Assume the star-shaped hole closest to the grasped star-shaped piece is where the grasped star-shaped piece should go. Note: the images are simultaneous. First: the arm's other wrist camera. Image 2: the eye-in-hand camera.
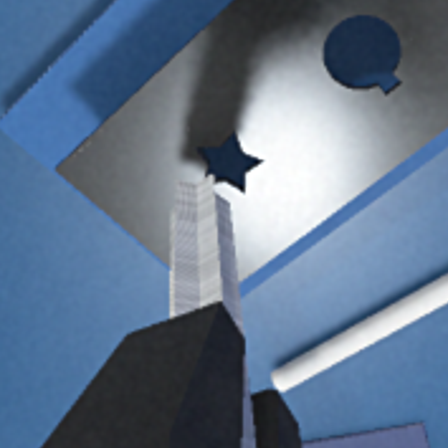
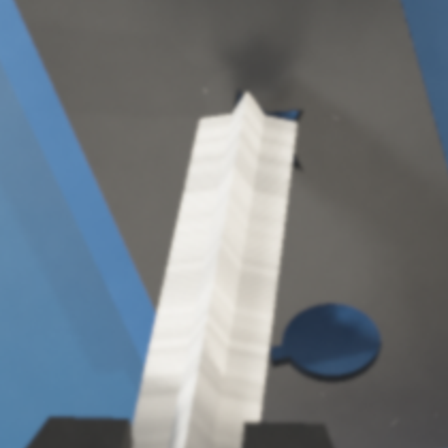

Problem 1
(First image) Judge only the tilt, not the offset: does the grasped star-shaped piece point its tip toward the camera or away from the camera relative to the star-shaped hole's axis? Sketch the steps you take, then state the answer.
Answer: Tip at (198, 198)
30 mm back along its center line: (202, 285)
If it were straight, that would be at (178, 288)
The difference has a component of 7.4 px toward the camera
At about 4.67 px/mm, that's 7.4 / 4.67 = 1.6 mm
Its rear end leans asin(1.6 / 30) = 3° that way, so its tip points away from the camera
=> away
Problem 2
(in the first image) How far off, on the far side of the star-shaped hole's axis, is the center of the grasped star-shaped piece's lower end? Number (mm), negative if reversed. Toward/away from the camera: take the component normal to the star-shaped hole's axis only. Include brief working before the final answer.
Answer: The first image: tip at (198, 198), star-shaped hole at (228, 164)
The second image: tip at (248, 134), star-shaped hole at (256, 139)
Let g be the gap along the axis, d the offset away from the first image's camera, and s the offset to the right in the first image
s ≈ -4.5 mm
In the first image it looks 7.9 mm out along the axis: 0.48 g + 0.88 d + 0.02 s = 7.9
In the second image it looks -0.6 mm out along the axis: 0.47 g - 0.45 d + 0.76 s = -0.6
Solving: g = 9.7 mm, d = 3.8 mm
=> +3.8
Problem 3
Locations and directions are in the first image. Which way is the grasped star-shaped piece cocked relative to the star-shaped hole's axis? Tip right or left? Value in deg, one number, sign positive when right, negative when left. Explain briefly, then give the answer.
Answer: Tip at (198, 198)
30 mm back along its center line: (202, 285)
If it were straight, that would be at (178, 288)
The difference has a component of 23.2 px right
At about 5.9 px/mm, that's 23.2 / 5.9 = 3.9 mm
Its rear end leans asin(3.9 / 30) = 7° that way, so its tip points left
=> -7
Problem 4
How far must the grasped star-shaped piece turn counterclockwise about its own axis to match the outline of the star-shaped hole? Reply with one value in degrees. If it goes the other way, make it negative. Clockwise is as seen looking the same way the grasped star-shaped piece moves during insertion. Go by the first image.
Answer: +18
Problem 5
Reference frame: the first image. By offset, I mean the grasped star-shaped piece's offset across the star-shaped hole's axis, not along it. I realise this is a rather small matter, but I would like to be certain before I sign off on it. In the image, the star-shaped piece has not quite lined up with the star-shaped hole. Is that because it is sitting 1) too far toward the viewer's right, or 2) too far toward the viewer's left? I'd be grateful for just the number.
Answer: 2
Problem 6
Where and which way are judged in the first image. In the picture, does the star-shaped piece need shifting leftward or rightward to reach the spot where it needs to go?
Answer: It needs shifting rightward.
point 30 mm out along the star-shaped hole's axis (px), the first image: (213, 244)
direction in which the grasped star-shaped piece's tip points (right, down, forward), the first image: [-0.09, -0.54, 0.84]
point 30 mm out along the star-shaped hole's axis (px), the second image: (240, 262)
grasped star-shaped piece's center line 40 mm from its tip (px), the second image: (210, 360)
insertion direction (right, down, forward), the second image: [0.05, -0.56, 0.83]
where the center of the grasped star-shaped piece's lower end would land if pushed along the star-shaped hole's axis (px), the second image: (253, 100)
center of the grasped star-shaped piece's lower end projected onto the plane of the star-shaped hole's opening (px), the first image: (204, 175)
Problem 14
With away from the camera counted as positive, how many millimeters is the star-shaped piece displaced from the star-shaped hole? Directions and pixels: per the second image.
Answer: -5.8 mm
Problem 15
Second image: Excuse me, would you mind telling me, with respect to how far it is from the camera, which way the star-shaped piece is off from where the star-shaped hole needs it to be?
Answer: Too near the camera
